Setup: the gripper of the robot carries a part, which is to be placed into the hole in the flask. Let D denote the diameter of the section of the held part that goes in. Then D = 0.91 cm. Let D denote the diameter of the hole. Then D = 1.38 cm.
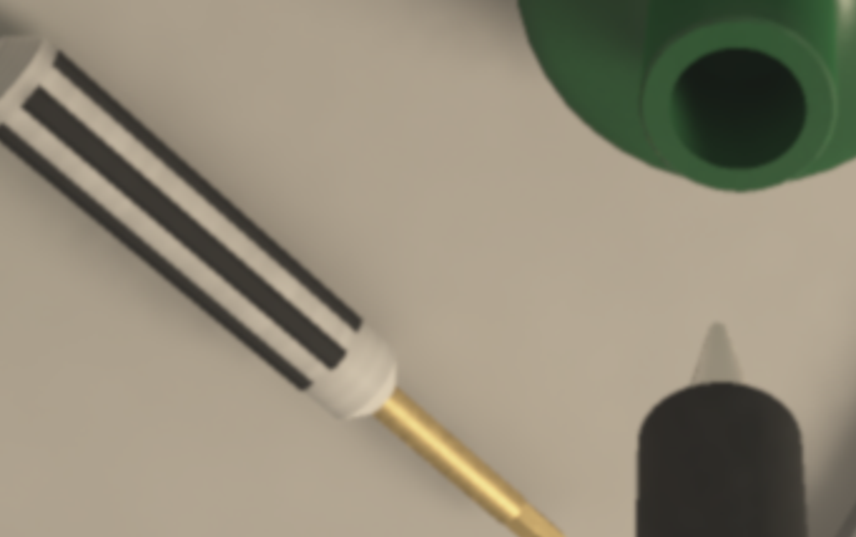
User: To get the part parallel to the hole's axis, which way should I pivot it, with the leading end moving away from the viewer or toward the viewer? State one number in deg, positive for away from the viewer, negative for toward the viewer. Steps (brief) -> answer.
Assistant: If it were straight, the part would be seen about 39° from end-on
It's seen about 38° from end-on
Its back end leans 39 - 38 = 1° toward the viewer, so its leading end points away from the viewer
=> -1
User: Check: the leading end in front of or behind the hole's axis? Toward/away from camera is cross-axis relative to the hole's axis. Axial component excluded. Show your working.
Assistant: Leading end at (717, 329), hole at (737, 110)
Gap along the axis ≈ 12.6 mm
Pushed straight in, it lands at (720, 254)
Its miss has a component of 144.5 px away from the viewer
Scale that way ≈ 8.24 px/mm
Offset = 144.5 / 8.24 = 17.5 mm
=> Behind
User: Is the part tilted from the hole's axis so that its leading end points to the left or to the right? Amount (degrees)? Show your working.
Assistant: Leading end at (717, 329)
20 mm back along its center line: (720, 461)
If it were straight, that would be at (711, 462)
The difference has a component of 8.2 px to the right
At about 10.4 px/mm, that's 8.2 / 10.4 = 0.8 mm
Its back end leans asin(0.8 / 20) = 2° that way, so its leading end points to the left
=> 2 degrees left
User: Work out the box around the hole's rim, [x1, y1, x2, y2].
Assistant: [669, 47, 806, 169]
